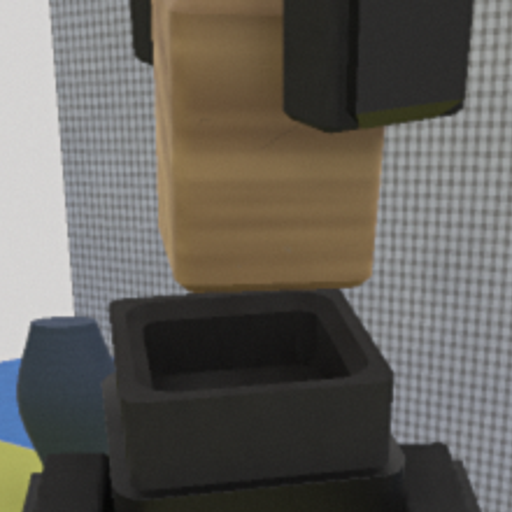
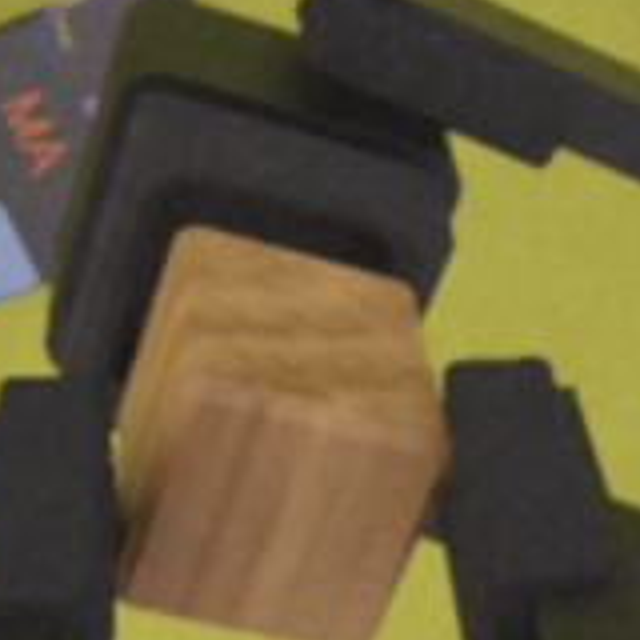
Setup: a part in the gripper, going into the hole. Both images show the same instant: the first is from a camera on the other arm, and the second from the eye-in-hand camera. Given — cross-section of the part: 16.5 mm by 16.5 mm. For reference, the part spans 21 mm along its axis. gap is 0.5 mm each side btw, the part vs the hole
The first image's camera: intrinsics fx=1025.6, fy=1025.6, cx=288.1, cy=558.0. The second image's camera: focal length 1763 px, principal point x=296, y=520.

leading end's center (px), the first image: x=260, y=260
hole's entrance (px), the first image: x=241, y=336
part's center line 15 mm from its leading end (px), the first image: x=265, y=74
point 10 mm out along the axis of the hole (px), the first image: x=238, y=227
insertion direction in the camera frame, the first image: [0.00, 0.82, 0.58]
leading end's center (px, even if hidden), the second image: x=263, y=355
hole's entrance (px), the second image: x=251, y=325
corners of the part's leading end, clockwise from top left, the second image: x=190, y=232, x=400, y=289, x=329, y=467, x=130, y=418
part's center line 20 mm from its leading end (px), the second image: x=279, y=520
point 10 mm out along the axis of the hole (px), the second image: x=255, y=401
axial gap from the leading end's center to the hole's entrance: 7.0 mm
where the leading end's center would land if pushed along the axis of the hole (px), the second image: x=259, y=304
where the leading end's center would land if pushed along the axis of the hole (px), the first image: x=261, y=335
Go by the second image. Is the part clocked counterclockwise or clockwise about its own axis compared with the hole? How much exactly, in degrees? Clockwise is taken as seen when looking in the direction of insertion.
counterclockwise, 0.4 degrees
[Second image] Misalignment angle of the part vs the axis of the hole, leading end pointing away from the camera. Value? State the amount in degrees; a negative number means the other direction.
2.3
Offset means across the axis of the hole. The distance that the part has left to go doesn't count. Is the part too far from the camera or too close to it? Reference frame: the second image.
Too close to the camera, by 1.7 mm.
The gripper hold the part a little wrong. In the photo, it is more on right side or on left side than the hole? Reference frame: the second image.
Right side
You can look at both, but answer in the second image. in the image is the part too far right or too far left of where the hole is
too far right
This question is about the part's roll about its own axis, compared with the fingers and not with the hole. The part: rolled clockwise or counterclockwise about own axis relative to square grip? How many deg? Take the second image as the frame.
clockwise, 19.4 degrees
